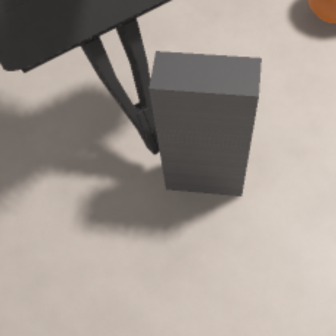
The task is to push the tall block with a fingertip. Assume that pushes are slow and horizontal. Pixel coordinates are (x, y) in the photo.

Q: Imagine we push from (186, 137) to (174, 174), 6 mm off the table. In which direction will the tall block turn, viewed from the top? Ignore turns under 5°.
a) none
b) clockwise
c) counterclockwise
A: c
